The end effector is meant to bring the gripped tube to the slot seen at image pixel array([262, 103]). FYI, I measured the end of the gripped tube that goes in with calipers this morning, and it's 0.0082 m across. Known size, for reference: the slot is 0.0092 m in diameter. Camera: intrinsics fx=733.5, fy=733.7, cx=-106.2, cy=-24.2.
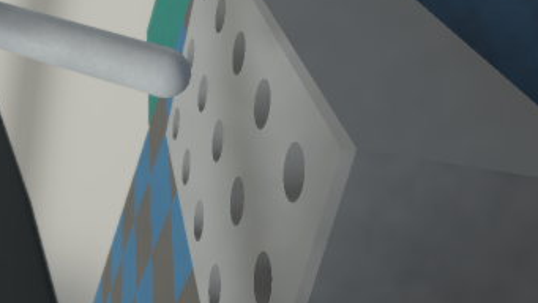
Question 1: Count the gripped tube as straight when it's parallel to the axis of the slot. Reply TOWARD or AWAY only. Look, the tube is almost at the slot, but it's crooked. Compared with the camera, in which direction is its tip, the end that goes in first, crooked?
TOWARD

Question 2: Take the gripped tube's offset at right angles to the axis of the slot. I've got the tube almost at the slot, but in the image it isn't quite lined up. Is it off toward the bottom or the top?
top

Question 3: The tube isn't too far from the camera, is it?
No, it isn't.

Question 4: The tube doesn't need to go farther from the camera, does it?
Yes, it does.

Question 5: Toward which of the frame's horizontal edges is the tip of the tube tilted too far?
Toward the bottom edge
